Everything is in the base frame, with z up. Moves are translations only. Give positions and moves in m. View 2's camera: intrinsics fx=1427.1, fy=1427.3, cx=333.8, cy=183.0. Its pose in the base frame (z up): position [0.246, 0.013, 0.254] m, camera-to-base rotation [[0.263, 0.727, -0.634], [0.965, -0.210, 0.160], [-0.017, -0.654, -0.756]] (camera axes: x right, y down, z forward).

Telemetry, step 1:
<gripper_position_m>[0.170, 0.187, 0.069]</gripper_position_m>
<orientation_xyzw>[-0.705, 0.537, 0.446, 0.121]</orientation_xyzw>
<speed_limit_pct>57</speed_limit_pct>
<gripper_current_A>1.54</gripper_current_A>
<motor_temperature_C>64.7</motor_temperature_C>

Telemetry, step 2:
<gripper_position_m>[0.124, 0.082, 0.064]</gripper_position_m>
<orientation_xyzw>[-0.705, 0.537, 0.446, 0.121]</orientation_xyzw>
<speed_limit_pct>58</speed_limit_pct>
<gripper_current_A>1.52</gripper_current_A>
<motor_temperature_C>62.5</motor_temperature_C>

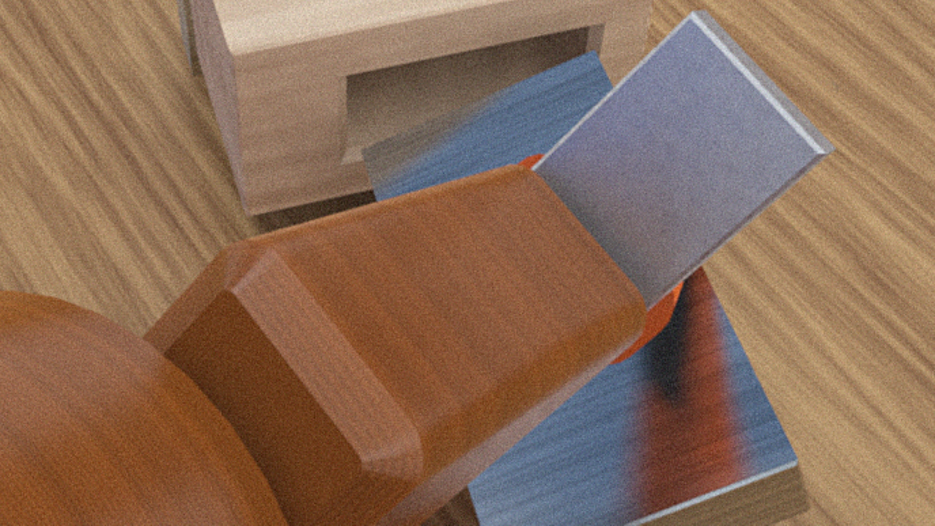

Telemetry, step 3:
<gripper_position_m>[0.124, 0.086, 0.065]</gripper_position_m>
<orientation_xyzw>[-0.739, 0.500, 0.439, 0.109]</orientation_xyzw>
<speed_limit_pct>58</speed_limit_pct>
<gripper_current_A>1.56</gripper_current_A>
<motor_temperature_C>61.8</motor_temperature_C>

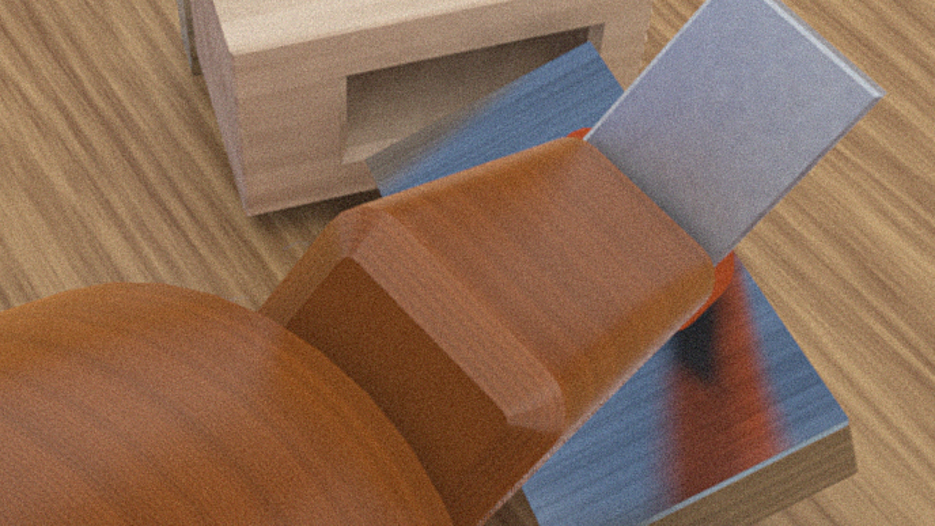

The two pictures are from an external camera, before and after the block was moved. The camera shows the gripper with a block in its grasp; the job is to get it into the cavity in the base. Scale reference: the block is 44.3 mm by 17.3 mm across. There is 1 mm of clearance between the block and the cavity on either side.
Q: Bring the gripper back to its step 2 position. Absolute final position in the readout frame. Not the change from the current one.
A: [0.124, 0.082, 0.064]
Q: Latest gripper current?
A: 1.56 A
